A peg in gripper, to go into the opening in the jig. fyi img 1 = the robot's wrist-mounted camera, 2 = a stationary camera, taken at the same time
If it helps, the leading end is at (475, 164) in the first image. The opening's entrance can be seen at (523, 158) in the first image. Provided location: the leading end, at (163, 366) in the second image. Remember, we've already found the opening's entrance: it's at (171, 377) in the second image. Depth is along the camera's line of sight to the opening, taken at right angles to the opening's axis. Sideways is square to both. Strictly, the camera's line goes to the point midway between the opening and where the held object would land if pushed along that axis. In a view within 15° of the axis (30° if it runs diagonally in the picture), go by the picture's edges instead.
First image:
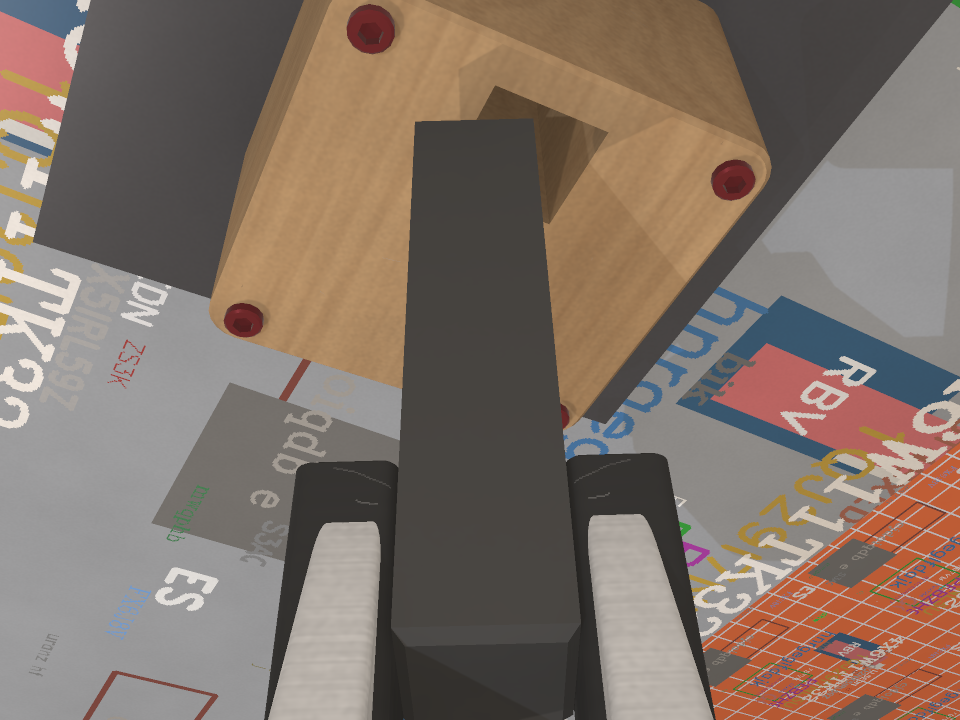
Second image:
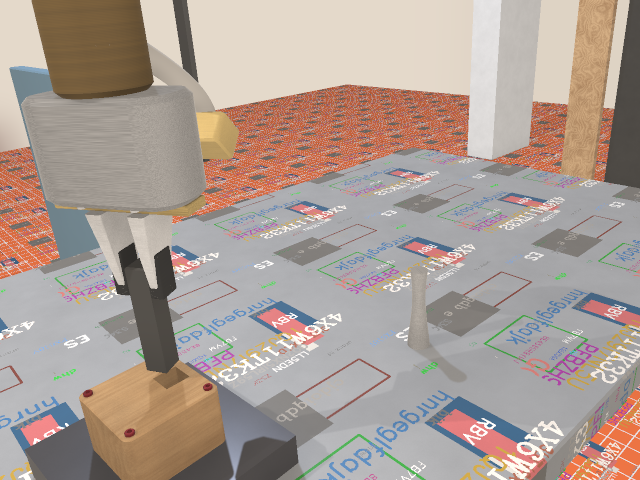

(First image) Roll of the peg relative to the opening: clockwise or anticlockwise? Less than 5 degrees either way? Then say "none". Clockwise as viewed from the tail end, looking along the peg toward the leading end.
Anticlockwise
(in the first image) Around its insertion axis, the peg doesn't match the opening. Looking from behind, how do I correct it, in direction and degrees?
Clockwise by 27°
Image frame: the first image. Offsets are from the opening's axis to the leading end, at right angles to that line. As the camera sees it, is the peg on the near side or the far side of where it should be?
the near side
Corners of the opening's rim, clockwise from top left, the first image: (495, 85), (608, 132), (549, 224), (441, 183)
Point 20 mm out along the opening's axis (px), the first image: (531, 252)
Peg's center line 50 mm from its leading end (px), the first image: (482, 463)
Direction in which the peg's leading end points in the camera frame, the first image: [-0.02, -0.70, 0.71]
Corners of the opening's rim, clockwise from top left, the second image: (152, 378), (175, 366), (189, 376), (166, 389)
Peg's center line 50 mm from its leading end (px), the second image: (149, 297)
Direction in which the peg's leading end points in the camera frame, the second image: [0.06, 0.92, 0.40]
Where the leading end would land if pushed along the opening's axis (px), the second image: (164, 373)
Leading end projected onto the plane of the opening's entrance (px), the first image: (474, 140)
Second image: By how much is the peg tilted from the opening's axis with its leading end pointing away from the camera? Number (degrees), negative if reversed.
0
